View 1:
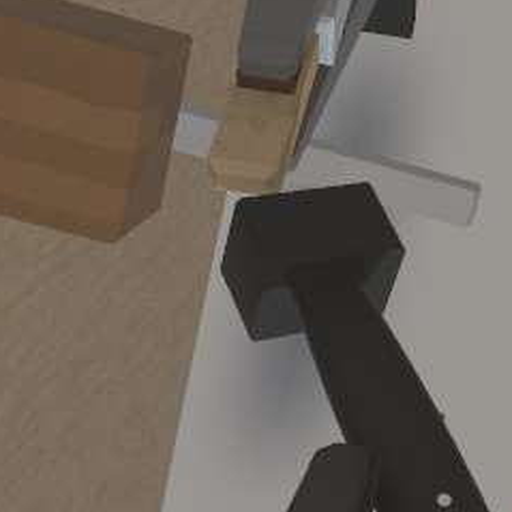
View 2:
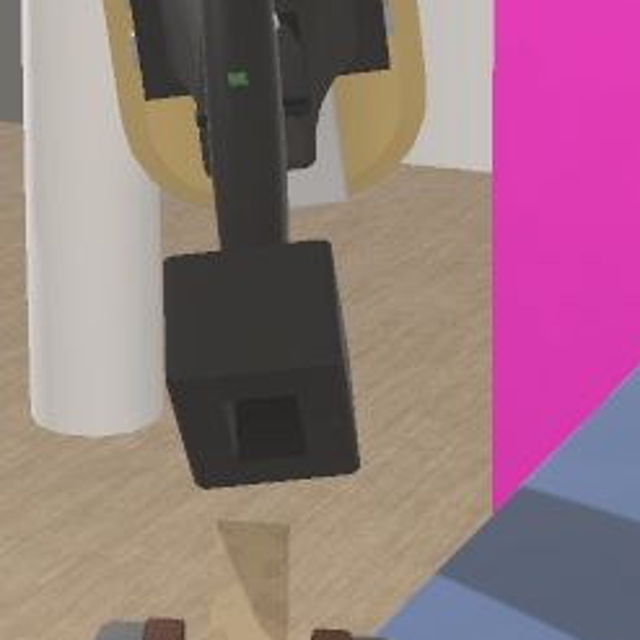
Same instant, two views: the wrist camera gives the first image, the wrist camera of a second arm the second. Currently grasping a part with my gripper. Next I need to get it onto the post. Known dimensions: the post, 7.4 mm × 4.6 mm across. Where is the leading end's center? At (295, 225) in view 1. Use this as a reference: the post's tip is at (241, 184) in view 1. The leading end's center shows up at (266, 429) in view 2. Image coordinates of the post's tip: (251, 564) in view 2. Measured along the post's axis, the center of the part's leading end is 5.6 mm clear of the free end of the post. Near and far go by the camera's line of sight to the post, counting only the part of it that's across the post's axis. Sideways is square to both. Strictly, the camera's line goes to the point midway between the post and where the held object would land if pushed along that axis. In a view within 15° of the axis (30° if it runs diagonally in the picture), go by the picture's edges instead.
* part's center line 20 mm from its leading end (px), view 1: (366, 373)
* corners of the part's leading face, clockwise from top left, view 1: (235, 196), (371, 179), (348, 251), (217, 271)
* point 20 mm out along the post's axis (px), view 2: (259, 416)
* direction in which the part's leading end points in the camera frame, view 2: [0.03, 0.71, -0.71]
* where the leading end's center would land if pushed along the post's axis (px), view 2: (264, 471)
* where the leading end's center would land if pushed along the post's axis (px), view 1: (305, 189)

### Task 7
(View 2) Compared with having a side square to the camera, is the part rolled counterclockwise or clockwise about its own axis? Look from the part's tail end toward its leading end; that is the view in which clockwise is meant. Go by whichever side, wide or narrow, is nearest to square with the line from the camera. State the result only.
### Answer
clockwise

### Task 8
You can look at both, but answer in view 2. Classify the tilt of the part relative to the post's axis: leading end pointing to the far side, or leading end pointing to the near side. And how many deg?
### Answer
30° to the far side

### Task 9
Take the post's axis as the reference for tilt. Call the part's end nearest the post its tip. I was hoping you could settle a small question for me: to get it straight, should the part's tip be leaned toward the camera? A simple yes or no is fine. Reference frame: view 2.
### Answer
Yes

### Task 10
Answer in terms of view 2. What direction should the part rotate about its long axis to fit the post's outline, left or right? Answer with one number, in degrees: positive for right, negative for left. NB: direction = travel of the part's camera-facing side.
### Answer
10

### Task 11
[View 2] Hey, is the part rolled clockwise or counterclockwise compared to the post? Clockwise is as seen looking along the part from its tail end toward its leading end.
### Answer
clockwise

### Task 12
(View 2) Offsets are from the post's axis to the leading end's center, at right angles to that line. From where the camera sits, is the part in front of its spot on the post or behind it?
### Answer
in front

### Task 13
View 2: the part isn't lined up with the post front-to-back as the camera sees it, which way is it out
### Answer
forward, toward the camera

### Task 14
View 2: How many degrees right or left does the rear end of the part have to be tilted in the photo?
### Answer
5° right.

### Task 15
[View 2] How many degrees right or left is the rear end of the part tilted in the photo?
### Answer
5° left.
